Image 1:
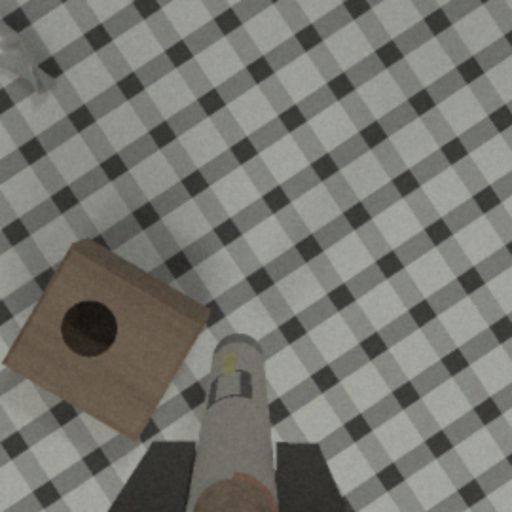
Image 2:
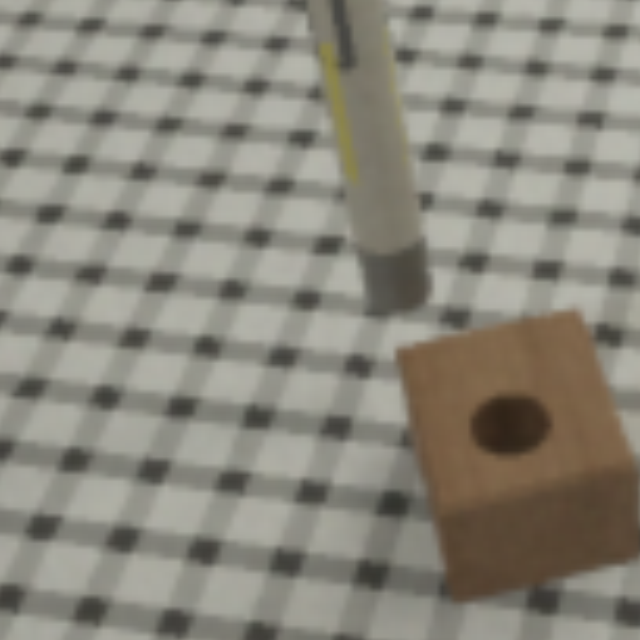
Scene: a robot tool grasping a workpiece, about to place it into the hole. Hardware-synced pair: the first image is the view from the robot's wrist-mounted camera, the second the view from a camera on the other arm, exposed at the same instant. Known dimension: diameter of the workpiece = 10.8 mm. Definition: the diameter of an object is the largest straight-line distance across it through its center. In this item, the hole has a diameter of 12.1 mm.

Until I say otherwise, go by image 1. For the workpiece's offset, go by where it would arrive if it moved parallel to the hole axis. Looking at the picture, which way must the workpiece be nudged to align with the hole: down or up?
Up
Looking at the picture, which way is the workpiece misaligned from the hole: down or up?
Down
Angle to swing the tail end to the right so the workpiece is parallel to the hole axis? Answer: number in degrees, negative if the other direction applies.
-1
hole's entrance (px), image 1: [89, 328]
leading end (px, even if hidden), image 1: [238, 358]
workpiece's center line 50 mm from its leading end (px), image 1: [236, 400]
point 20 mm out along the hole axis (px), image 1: [75, 341]
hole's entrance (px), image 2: [510, 424]
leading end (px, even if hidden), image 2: [400, 294]
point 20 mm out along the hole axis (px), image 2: [500, 336]
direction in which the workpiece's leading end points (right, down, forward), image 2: [0.06, 0.68, 0.74]
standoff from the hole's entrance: 0 mm
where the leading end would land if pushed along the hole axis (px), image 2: [400, 295]
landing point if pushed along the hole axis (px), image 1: [238, 357]
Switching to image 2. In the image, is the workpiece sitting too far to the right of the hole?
No
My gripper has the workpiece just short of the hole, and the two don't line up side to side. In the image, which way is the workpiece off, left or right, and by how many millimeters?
Left, 14 mm
